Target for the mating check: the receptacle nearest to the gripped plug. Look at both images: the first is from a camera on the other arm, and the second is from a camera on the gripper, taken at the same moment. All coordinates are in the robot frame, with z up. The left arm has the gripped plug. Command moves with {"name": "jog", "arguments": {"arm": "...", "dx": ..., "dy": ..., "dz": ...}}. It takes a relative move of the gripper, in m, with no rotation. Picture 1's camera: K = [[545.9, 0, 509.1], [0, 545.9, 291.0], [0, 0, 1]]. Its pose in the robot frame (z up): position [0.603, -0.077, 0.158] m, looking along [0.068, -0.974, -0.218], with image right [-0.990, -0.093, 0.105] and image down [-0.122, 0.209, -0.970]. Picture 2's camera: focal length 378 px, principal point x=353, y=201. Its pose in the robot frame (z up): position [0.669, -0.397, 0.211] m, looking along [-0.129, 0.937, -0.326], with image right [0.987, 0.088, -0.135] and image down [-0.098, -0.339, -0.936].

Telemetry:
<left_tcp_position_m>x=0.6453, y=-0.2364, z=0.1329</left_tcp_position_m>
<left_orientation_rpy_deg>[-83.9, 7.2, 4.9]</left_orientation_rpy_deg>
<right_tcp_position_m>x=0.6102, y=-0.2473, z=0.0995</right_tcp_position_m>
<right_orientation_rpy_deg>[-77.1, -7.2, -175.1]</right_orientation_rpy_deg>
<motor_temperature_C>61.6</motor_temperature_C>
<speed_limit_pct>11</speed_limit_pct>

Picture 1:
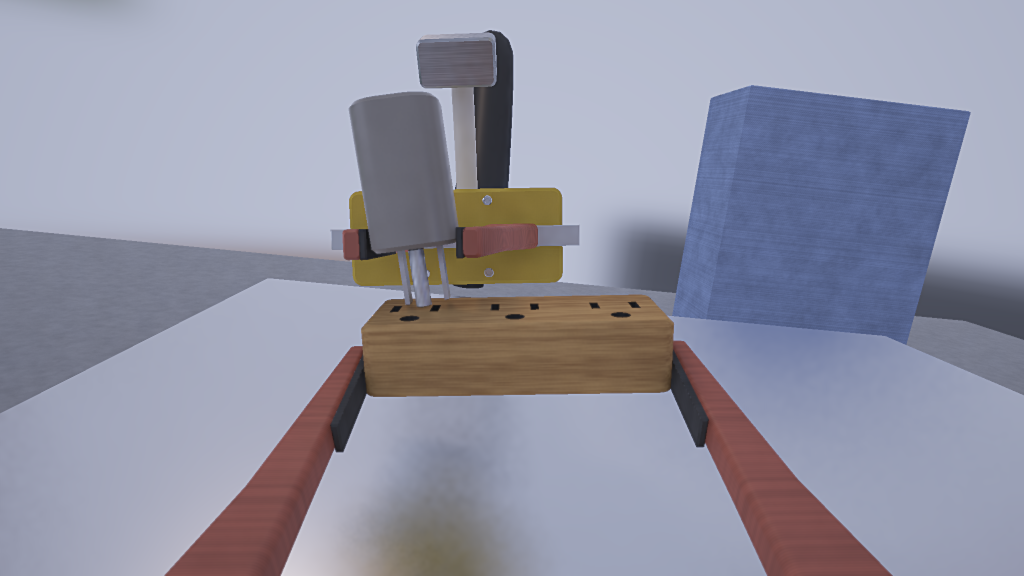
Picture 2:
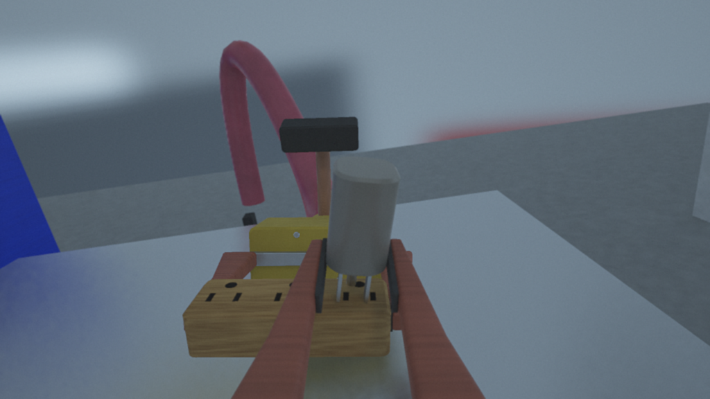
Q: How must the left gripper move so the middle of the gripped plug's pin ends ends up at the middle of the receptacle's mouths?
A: {"name": "jog", "arguments": {"arm": "left", "dx": 0.0032, "dy": 0.0043, "dz": -0.0024}}
